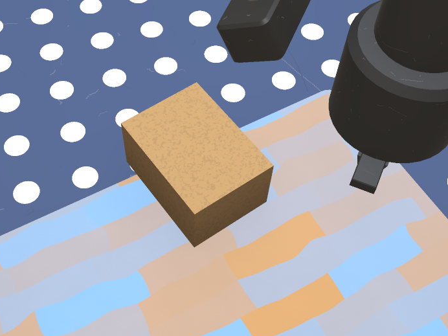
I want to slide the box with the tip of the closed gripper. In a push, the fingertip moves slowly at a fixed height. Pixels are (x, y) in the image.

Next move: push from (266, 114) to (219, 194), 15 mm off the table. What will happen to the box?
It slides, and turns clockwise by about 45° (seen from above).
